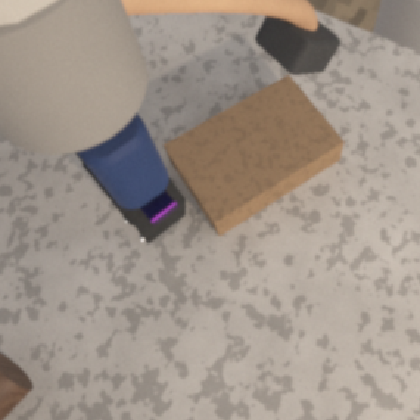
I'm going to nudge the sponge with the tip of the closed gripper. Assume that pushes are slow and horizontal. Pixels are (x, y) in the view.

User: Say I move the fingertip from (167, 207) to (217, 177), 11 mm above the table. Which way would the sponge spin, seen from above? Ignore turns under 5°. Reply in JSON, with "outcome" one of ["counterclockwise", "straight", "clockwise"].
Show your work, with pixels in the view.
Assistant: In the view, it goes mostly right.
The center of mass is at (255, 152).
The push's line passes through the center of mass.
Pushing right, through the center of mass, slides it with almost no turn.
Answer: {"outcome": "straight"}
